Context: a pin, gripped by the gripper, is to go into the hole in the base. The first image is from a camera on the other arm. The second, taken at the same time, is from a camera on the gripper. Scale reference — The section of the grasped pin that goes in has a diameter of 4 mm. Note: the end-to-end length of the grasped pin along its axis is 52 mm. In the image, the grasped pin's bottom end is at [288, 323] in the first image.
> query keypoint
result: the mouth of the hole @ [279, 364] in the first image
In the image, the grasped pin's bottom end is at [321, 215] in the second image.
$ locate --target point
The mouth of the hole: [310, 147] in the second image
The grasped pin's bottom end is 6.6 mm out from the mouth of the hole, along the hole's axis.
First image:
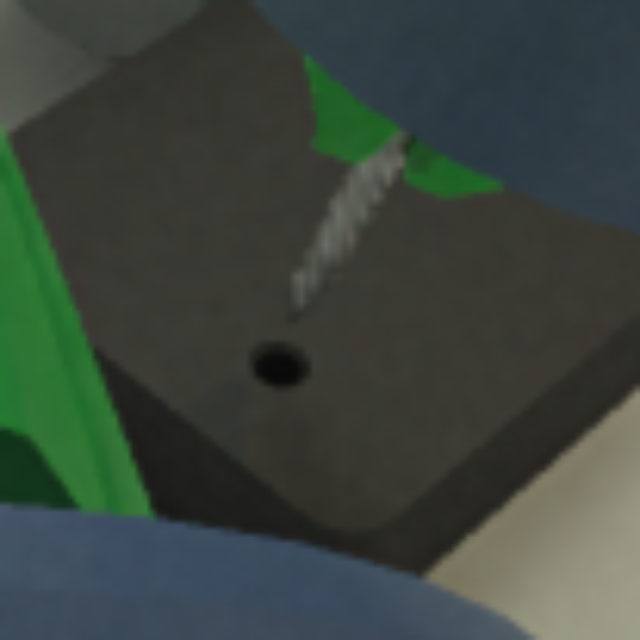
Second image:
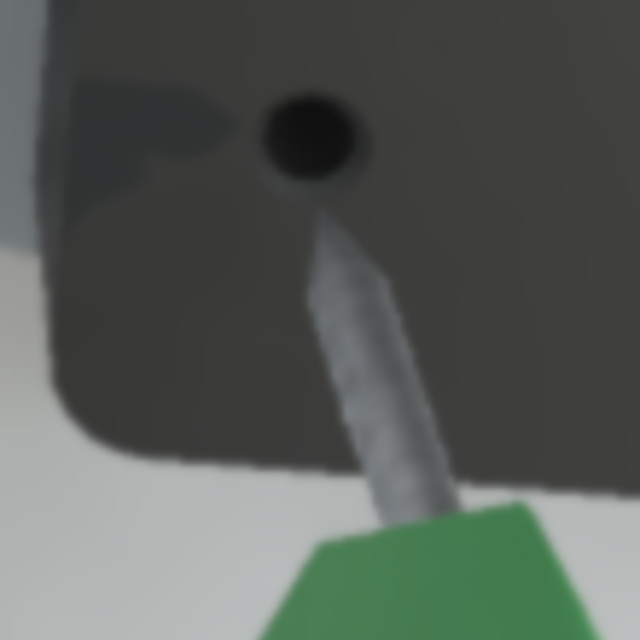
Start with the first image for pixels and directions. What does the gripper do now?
Swing the pin's rear end 12 degrees left, pivoting on its leading end. Then push it straight in.
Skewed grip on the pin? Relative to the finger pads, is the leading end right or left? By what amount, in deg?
0 degrees
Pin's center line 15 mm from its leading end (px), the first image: [342, 225]
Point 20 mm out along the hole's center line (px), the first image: [307, 228]
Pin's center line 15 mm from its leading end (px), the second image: [390, 420]
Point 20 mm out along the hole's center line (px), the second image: [356, 356]
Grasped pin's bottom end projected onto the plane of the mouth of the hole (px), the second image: [307, 150]
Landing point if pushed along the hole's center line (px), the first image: [279, 366]
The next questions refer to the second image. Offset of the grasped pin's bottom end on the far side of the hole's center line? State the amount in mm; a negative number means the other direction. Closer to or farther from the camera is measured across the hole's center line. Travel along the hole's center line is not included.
+0.1
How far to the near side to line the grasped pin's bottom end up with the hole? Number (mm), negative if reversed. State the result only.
+0.1
